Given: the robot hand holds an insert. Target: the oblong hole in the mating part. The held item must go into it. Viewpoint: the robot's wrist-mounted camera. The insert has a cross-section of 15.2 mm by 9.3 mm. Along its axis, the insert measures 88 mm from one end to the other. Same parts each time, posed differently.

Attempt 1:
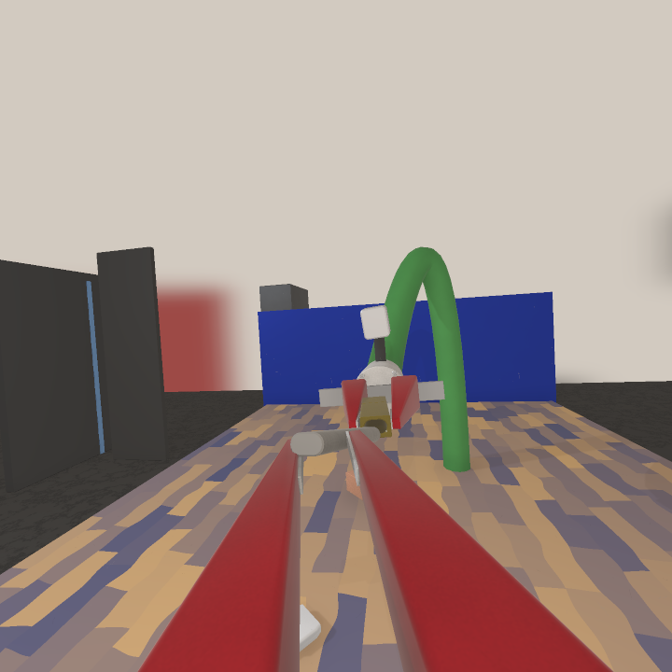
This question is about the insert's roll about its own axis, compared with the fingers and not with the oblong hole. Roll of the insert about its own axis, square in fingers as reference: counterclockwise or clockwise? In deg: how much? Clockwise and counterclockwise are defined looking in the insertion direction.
6° clockwise
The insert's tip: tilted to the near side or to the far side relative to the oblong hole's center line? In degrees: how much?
14° to the far side
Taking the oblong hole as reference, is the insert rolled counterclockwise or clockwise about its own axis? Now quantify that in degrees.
0°
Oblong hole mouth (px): x=375, y=427

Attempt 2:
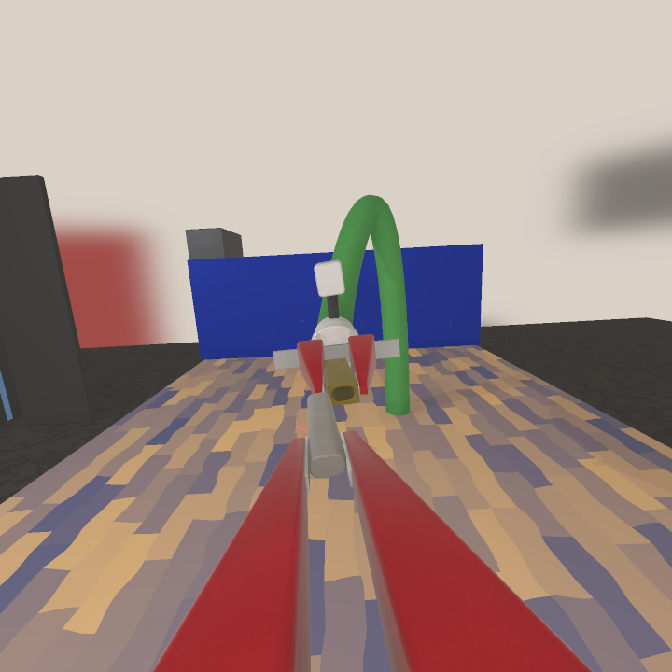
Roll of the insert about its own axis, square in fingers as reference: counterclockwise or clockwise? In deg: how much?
0°
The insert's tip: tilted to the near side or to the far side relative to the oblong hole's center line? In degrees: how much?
3° to the far side
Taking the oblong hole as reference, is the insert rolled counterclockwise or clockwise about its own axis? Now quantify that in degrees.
0°
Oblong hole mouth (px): x=343, y=394

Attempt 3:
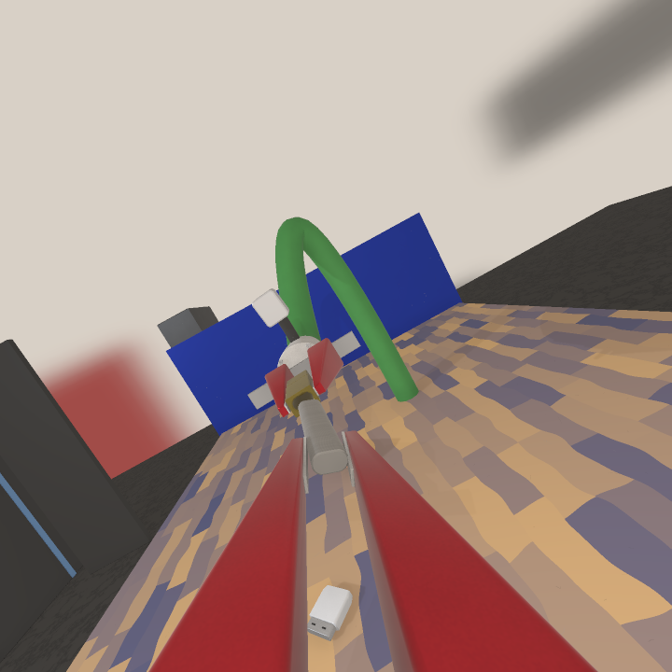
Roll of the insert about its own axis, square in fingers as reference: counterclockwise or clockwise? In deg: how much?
0°
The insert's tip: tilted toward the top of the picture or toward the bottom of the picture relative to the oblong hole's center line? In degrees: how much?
1° down
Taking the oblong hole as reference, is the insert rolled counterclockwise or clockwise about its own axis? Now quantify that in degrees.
25° clockwise
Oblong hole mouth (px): x=303, y=401
